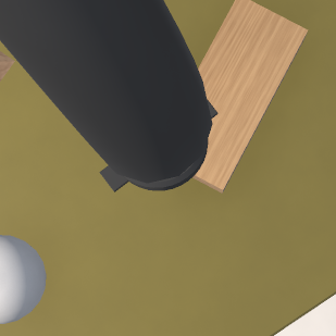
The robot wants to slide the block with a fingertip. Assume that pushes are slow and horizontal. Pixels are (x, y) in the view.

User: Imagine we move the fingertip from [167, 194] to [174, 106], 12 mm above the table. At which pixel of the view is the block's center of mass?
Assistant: [230, 94]

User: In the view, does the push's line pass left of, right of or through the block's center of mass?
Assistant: Left of it

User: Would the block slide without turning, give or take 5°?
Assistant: No.
